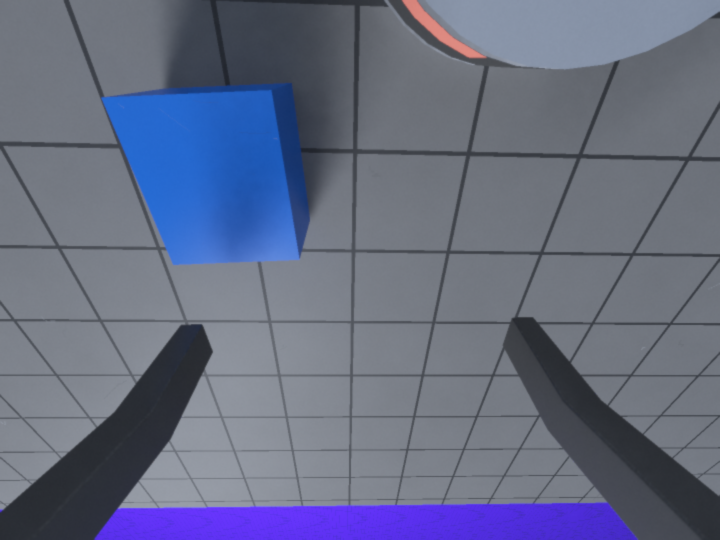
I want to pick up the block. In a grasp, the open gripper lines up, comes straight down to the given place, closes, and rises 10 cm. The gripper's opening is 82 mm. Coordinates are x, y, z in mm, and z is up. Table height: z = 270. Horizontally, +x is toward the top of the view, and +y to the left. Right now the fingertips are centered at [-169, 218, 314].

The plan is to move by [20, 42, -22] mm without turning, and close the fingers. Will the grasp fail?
No.

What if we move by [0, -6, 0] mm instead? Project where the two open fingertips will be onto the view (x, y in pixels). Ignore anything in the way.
[229, 338] and [527, 331]

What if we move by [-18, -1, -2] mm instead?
[229, 375] and [492, 369]

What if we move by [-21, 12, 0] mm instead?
[185, 387] and [450, 381]

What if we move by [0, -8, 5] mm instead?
[233, 350] and [544, 344]
